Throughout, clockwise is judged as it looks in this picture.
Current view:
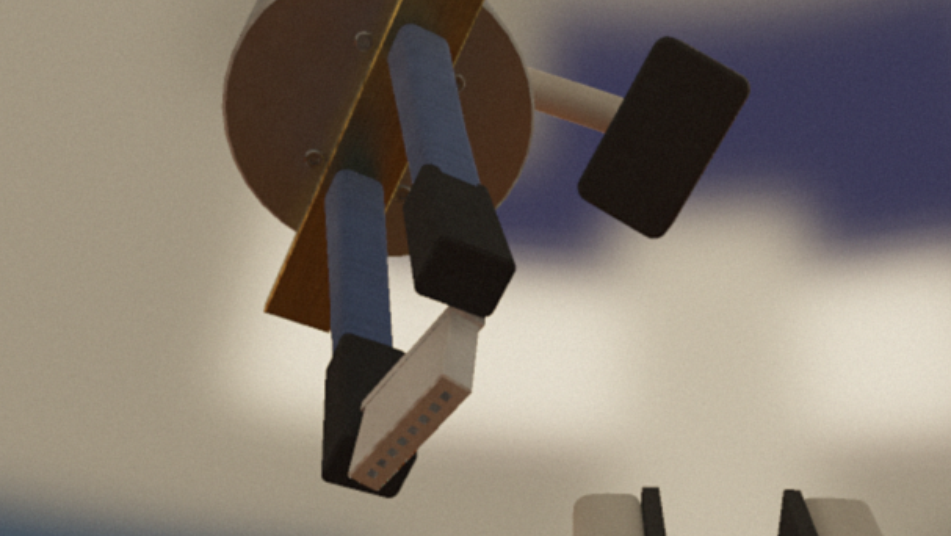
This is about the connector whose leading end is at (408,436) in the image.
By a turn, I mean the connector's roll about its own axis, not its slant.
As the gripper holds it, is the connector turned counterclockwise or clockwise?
Clockwise

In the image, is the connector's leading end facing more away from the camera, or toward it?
Toward
